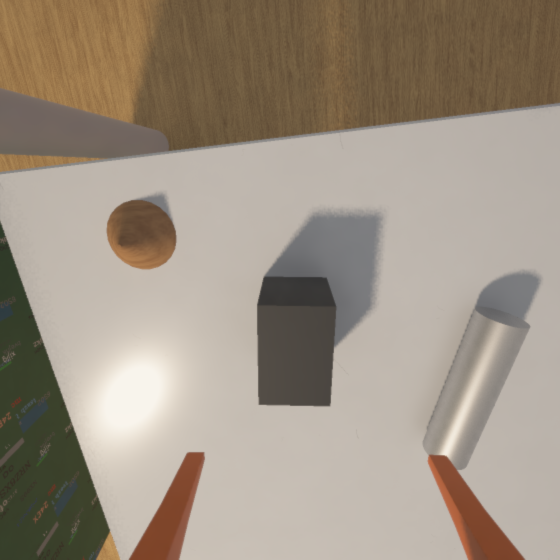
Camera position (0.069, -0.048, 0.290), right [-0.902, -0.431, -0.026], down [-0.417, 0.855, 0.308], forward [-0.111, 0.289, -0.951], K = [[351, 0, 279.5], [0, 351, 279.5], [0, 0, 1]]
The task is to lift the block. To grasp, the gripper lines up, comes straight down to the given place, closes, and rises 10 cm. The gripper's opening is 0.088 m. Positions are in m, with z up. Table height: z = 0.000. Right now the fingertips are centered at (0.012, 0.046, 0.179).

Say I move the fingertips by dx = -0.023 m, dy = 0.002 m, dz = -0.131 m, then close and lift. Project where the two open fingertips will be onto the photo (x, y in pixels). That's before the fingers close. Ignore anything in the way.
(271, 334) and (387, 334)

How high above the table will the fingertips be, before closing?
0.048 m

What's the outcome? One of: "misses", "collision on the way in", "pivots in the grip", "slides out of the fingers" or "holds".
collision on the way in

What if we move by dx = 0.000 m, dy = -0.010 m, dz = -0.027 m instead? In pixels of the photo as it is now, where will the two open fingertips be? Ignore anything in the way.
(226, 393) and (418, 395)

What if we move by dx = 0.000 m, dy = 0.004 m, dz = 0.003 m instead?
(198, 469) and (424, 472)

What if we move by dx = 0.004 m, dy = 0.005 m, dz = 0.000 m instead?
(191, 460) and (412, 463)

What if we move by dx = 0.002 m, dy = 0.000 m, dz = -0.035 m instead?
(217, 397) and (397, 399)

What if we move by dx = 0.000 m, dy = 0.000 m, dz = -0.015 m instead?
(212, 428) and (415, 430)

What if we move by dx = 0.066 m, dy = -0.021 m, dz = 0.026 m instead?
(0, 391) and (303, 393)

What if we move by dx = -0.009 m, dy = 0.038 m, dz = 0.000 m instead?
(192, 525) and (398, 528)
